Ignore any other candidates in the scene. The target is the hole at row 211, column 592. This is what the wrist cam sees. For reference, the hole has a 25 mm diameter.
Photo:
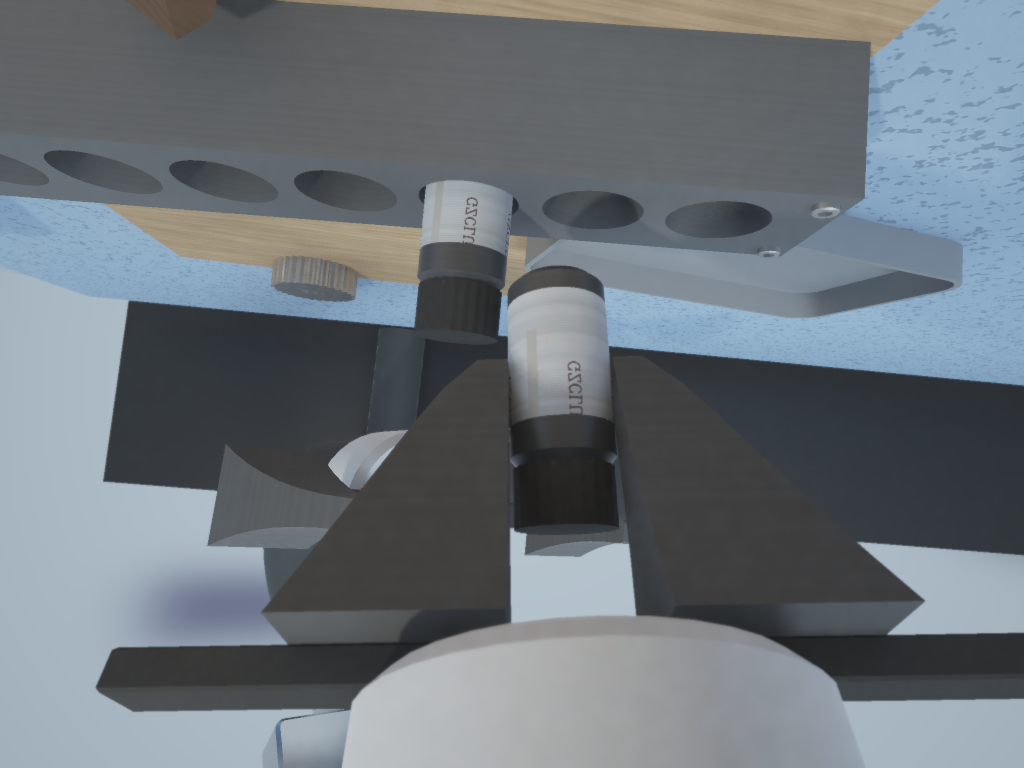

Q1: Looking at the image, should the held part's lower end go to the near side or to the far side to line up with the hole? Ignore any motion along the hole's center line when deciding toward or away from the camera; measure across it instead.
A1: far side

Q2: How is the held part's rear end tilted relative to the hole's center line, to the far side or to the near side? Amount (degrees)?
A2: near side, 15 degrees

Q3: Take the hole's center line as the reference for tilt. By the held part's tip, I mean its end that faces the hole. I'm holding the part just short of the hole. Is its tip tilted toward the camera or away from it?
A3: Away from the camera.

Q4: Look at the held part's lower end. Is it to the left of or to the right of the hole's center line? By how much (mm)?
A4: left, 7 mm

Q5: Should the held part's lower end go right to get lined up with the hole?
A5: yes

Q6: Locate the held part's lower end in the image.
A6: (555, 285)

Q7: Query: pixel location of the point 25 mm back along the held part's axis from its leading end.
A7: (559, 390)

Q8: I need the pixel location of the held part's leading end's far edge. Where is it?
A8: (555, 303)

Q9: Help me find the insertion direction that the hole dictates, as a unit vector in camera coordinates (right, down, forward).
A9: [0.09, -0.99, 0.08]

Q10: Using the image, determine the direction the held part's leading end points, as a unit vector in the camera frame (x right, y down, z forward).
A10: [-0.02, -0.94, 0.34]

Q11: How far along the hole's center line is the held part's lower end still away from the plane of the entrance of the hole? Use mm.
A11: 22 mm

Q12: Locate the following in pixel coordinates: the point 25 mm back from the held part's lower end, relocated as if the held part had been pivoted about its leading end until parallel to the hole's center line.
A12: (546, 395)

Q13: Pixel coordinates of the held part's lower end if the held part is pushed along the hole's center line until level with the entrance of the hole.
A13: (562, 190)
